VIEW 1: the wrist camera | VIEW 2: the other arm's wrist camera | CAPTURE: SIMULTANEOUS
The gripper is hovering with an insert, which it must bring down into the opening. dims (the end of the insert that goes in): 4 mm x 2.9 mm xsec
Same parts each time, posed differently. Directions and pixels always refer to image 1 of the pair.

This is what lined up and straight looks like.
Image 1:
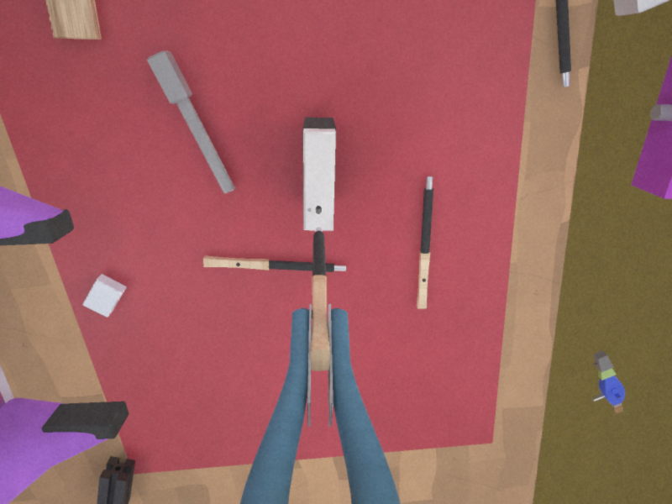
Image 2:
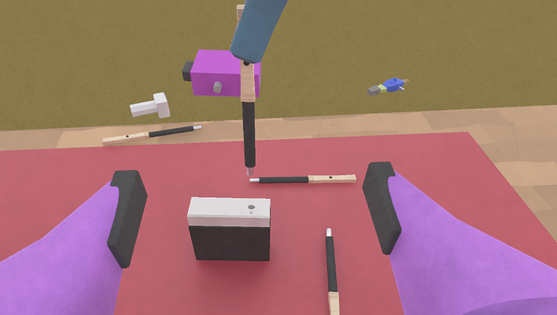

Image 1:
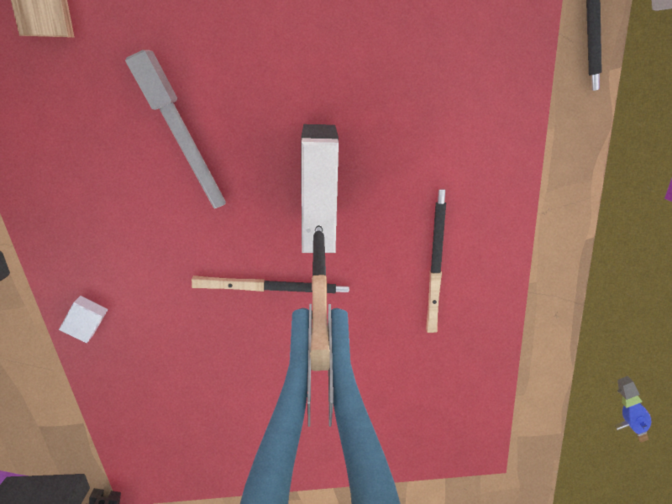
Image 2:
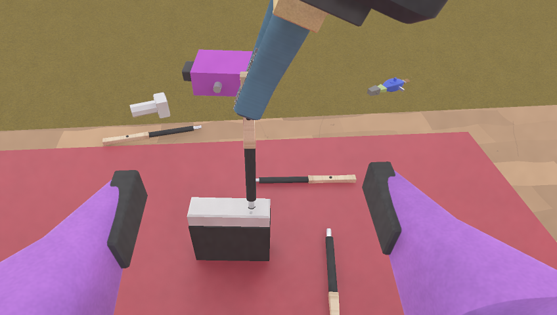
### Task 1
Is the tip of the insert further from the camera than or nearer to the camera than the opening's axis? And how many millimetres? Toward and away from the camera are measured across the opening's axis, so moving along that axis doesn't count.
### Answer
0 mm

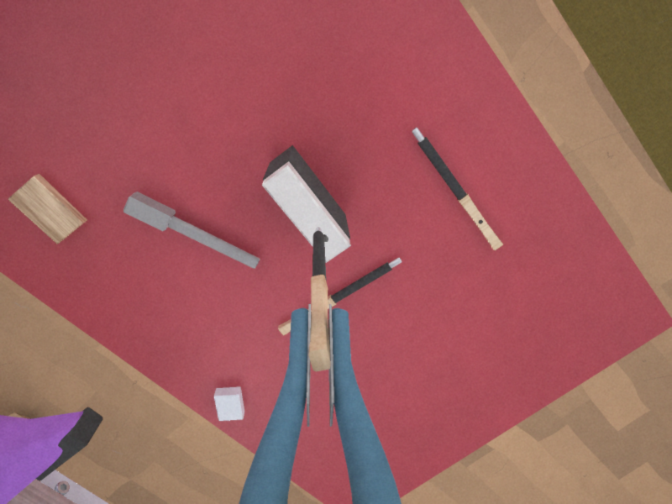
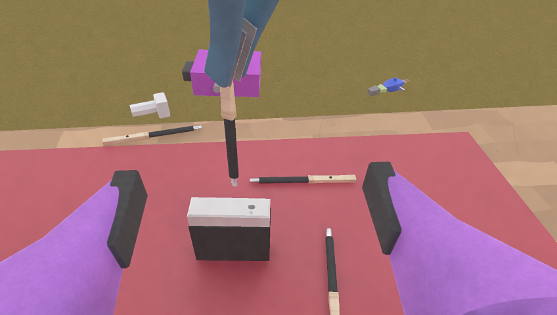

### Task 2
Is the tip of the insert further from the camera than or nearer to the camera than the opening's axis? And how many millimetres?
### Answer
Nearer, 10 mm

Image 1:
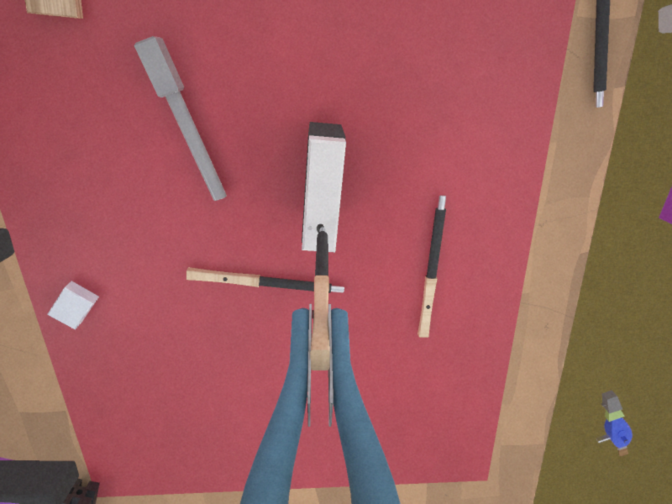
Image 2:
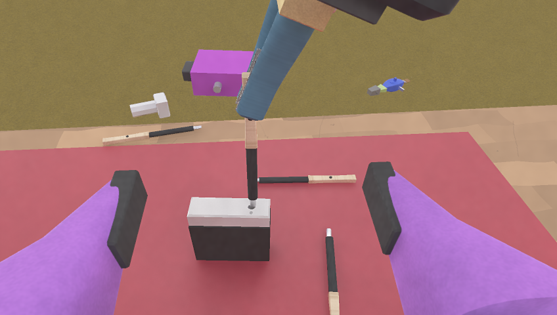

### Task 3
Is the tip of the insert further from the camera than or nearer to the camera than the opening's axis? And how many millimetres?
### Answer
Further, 1 mm
